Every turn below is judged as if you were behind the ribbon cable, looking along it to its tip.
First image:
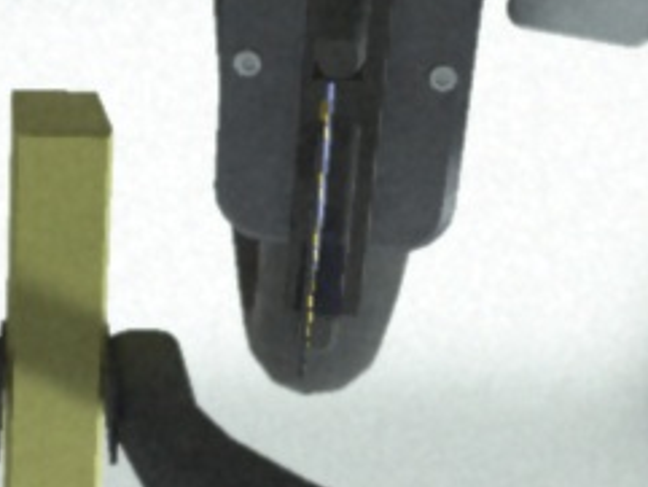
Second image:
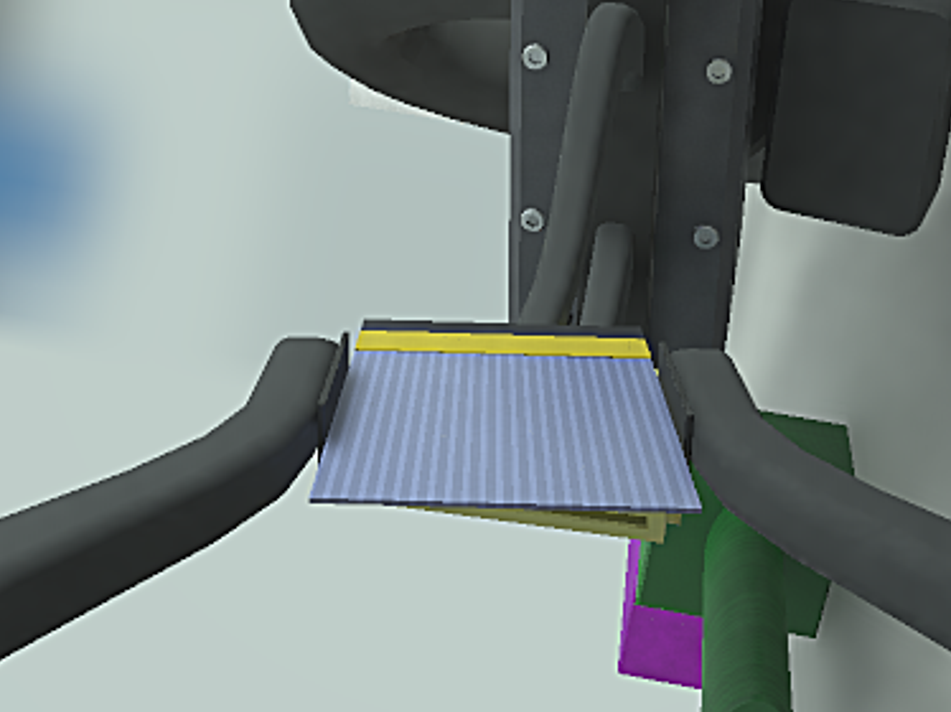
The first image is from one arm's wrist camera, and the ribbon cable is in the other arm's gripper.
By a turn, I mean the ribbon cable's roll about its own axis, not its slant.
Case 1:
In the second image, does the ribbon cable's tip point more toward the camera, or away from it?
Away
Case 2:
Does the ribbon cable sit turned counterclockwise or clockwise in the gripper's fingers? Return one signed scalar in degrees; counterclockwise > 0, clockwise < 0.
0
